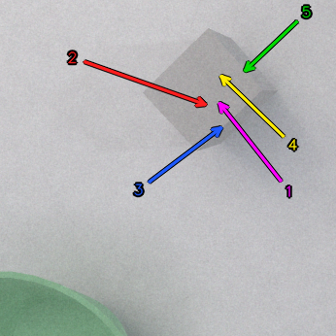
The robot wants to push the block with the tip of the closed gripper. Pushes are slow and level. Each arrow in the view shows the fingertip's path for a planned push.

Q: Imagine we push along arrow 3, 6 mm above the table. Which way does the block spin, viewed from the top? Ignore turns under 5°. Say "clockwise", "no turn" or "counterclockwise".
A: counterclockwise
